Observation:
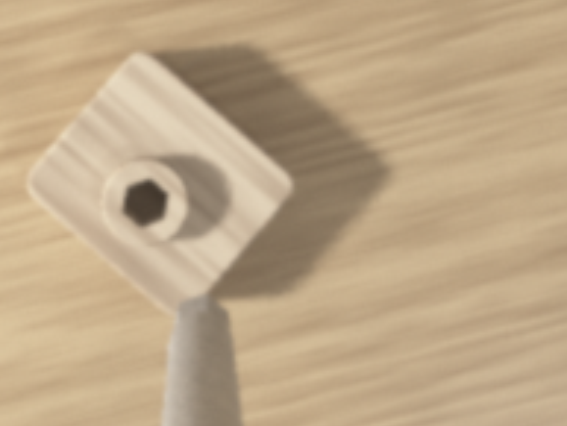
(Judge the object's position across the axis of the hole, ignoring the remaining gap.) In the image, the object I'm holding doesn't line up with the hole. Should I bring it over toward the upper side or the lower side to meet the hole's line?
upper
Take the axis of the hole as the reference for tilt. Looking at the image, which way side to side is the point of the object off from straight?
Right
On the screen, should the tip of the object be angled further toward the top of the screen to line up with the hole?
No
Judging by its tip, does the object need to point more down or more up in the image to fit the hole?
down
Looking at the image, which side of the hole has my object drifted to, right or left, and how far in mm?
Right, 7.9 mm
